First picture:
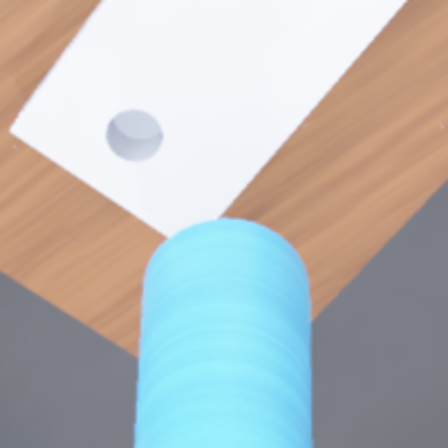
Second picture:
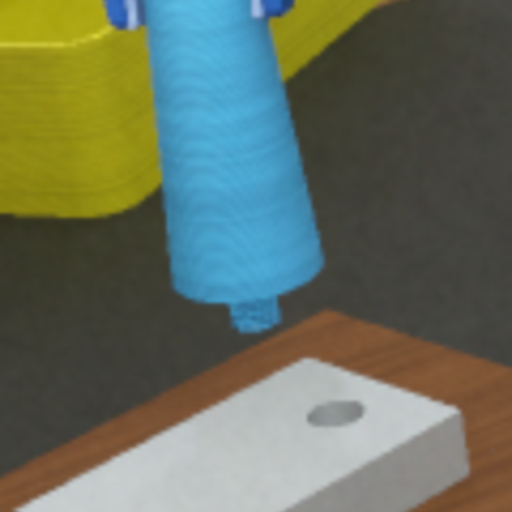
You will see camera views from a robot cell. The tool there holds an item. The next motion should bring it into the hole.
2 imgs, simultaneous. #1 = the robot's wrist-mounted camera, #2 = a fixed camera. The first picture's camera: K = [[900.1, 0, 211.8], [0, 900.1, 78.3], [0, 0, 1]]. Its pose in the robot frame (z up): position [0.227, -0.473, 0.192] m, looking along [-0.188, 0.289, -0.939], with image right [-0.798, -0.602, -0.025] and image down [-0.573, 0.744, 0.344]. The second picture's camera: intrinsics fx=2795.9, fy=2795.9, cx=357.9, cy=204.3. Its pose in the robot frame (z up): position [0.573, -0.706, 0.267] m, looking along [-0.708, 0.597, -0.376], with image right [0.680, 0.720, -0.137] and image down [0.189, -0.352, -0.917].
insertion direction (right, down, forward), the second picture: [0.14, 0.92, 0.38]
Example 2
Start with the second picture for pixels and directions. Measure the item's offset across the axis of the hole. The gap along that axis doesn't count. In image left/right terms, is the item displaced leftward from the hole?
Yes
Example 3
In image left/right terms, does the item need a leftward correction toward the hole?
No
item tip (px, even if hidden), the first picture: [226, 259]
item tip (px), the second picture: [256, 321]
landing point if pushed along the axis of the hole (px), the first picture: [227, 231]
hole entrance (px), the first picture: [134, 135]
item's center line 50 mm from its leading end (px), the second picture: [217, 84]
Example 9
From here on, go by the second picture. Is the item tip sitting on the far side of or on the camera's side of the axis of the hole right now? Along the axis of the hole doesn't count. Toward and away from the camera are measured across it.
far side
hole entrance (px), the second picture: [336, 413]
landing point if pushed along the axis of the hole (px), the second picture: [264, 369]
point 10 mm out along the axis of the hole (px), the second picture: [328, 366]
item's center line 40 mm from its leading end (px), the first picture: [224, 401]
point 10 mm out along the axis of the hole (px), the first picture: [128, 157]
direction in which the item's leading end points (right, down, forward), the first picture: [0.03, -0.34, 0.94]
